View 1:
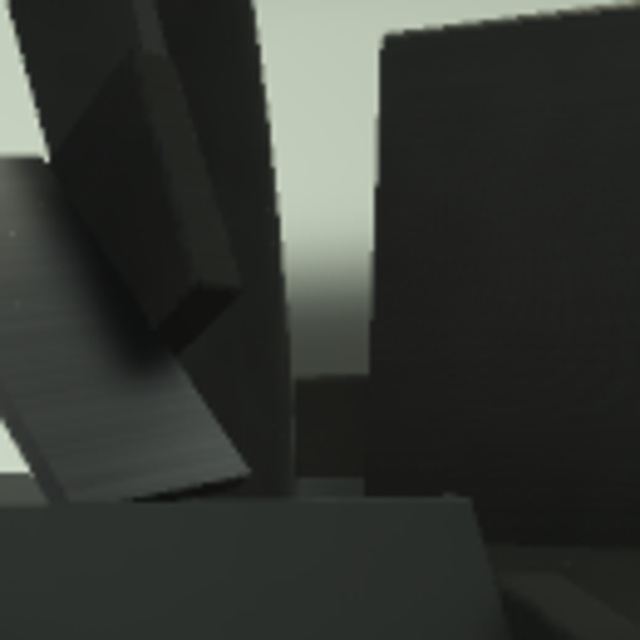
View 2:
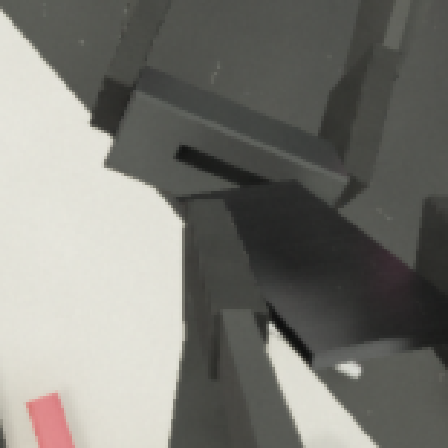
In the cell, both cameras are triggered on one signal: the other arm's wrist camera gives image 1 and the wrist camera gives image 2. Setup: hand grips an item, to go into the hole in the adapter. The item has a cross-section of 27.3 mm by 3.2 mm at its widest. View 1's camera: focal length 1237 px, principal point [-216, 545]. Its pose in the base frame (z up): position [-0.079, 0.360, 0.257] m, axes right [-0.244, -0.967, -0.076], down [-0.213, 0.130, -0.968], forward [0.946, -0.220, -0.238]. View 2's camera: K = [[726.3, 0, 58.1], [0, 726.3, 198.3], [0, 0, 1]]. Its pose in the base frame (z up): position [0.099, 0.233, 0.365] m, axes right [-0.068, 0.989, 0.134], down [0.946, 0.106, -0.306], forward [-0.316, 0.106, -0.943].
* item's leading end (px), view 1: [160, 500]
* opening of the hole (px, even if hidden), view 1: [174, 538]
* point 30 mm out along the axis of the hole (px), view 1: [142, 328]
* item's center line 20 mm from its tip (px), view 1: [77, 366]
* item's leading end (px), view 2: [235, 194]
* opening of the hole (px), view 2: [236, 175]
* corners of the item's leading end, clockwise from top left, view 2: [174, 196], [294, 178], [293, 192], [174, 209]
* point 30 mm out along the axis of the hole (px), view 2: [240, 232]
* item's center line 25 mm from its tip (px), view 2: [294, 250]
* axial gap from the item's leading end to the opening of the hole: 6.2 mm
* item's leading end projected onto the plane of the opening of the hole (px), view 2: [234, 183]
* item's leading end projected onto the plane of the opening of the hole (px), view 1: [167, 546]
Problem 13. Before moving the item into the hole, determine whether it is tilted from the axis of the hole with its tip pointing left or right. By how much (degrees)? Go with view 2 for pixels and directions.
23° left
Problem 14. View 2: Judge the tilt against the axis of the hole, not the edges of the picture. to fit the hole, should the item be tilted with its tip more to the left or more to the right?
right
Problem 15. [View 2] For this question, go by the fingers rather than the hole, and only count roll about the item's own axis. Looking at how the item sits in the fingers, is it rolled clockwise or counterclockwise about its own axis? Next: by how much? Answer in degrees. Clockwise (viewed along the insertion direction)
1° clockwise
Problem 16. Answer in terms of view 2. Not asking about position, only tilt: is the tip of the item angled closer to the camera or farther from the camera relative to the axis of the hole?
closer
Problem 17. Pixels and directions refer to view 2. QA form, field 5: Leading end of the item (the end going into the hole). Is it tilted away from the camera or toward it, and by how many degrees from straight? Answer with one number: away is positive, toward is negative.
-7°
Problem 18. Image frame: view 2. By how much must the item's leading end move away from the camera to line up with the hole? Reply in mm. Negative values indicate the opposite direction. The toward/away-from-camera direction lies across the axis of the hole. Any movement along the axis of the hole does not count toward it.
-1.9
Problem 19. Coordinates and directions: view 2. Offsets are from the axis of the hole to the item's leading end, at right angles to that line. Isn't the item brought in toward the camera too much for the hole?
No
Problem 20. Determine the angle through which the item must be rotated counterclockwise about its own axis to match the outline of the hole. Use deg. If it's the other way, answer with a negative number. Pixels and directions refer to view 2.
-23
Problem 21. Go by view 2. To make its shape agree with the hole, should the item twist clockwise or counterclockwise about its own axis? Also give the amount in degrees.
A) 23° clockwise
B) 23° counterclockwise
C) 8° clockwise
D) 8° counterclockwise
A
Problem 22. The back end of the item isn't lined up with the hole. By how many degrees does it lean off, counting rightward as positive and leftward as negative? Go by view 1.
-21°
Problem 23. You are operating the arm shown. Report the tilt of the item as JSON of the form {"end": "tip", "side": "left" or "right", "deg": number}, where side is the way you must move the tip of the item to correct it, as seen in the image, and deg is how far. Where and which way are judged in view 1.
{"end": "tip", "side": "left", "deg": 21}
